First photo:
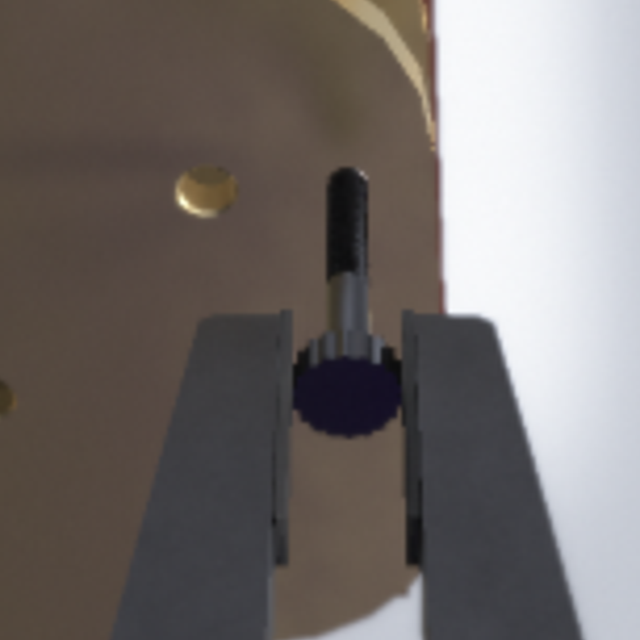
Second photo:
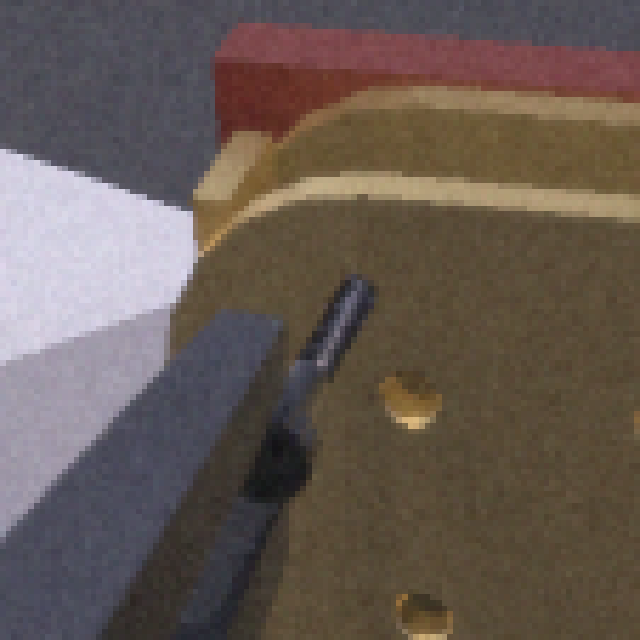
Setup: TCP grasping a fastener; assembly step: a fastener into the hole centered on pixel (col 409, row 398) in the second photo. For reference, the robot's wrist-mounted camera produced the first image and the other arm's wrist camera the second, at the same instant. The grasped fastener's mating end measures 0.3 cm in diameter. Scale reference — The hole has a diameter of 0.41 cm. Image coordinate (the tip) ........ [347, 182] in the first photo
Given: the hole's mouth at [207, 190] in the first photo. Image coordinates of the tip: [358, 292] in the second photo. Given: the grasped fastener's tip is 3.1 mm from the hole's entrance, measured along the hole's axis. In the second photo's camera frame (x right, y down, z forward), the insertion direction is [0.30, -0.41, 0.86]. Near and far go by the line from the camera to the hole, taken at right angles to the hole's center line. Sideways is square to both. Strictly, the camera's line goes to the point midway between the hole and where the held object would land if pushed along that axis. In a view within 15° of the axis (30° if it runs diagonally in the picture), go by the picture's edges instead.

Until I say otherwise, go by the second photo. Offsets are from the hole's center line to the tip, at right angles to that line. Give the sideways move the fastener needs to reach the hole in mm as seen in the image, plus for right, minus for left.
+7 mm
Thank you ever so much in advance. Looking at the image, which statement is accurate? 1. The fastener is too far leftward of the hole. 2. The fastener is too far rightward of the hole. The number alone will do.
1
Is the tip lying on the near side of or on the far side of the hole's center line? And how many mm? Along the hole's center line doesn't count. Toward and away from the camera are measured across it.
Near side, 8 mm
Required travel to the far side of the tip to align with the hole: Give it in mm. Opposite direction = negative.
8
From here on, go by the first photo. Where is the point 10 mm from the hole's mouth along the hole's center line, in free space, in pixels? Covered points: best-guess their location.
[200, 274]
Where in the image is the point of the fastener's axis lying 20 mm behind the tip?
[347, 362]
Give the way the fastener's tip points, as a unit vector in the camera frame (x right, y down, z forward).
[0.00, -0.63, 0.78]
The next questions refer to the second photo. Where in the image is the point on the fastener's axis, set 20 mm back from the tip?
[276, 434]
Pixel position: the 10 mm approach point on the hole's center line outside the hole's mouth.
[372, 468]
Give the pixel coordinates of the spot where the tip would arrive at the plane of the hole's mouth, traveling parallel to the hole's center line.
[370, 271]
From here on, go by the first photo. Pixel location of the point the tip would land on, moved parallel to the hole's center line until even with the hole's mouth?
[347, 157]
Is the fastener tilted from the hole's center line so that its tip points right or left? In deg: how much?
0.0°
